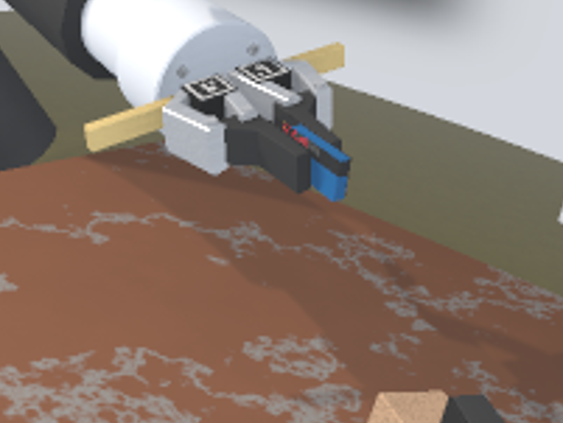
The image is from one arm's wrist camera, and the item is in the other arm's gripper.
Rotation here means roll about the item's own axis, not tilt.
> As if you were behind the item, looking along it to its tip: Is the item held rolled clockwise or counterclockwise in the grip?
Counterclockwise
